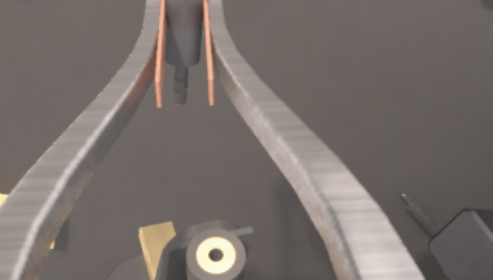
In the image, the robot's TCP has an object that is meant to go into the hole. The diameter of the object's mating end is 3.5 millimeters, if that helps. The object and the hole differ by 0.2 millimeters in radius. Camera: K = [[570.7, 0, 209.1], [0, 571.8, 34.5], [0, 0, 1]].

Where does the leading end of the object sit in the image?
[179, 102]
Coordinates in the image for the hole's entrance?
[215, 255]
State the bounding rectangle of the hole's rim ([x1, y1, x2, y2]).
[208, 247, 223, 262]
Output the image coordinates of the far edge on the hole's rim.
[215, 247]
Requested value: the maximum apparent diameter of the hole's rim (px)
16 px
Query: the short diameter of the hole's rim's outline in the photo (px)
14 px
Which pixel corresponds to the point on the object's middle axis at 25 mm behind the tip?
[184, 19]
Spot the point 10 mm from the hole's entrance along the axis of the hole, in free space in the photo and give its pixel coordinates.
[216, 232]
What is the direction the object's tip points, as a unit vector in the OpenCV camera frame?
[-0.07, 0.86, 0.50]
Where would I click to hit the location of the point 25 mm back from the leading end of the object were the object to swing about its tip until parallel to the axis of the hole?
[176, 27]
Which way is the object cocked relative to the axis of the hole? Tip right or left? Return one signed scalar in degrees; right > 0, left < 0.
-4
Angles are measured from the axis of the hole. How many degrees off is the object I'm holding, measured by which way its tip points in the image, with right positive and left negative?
-4°
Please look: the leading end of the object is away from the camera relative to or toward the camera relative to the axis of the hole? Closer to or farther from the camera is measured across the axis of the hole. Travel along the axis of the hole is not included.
away
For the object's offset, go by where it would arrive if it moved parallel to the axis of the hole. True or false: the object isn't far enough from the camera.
False
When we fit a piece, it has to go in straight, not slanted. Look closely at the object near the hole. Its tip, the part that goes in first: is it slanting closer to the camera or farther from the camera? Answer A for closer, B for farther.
A
